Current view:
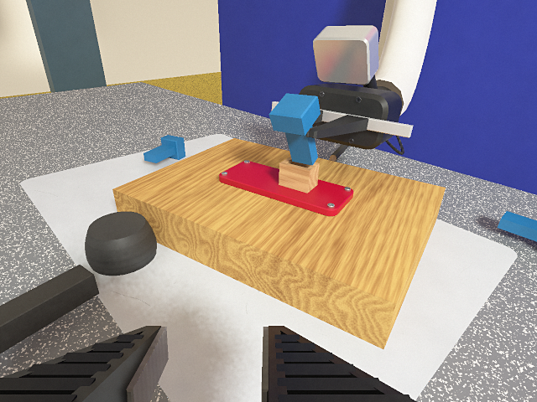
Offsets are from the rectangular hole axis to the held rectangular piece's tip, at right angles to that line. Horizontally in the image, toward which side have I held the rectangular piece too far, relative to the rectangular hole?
The right.

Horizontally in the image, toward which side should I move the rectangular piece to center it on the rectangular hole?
The left.

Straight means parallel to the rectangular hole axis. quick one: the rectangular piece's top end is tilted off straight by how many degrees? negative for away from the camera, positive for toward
+20.4°

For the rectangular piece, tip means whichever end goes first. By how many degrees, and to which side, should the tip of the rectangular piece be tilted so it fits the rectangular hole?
12.5° to the left

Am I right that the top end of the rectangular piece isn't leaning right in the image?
Yes

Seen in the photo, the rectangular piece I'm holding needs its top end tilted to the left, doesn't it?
No
